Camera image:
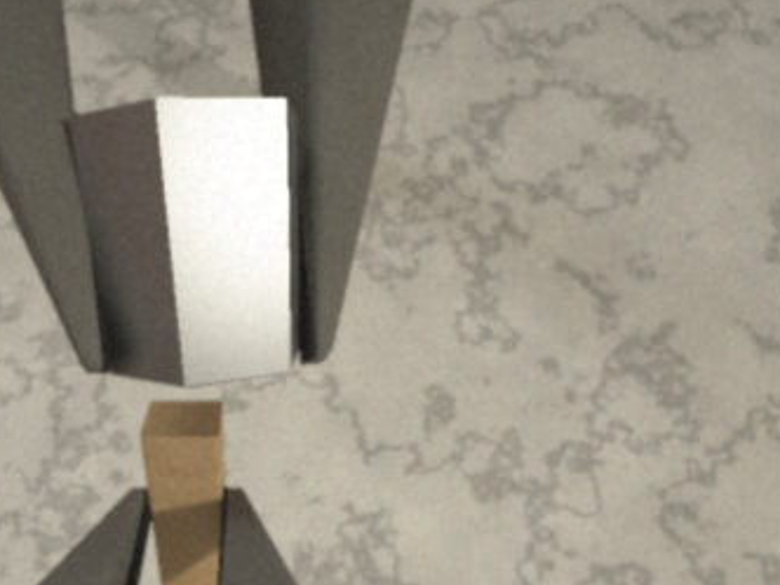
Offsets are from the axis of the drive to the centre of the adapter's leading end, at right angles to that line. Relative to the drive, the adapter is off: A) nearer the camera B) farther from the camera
A

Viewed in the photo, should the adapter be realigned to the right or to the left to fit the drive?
Left

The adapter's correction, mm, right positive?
-5 mm

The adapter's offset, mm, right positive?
5 mm

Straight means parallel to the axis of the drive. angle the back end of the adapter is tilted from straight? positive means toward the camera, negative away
-11°
